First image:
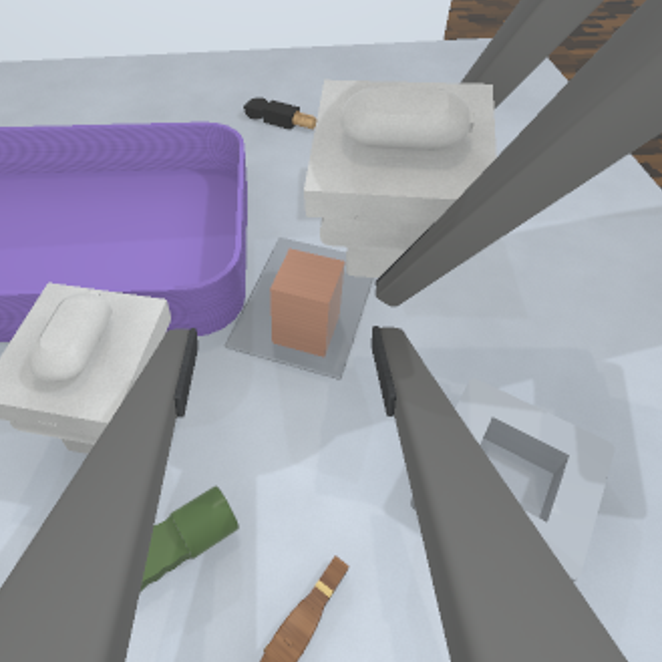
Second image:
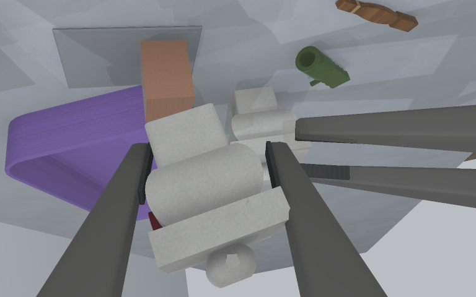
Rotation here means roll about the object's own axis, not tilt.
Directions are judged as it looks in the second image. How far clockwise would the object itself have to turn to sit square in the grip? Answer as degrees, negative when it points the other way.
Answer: -1
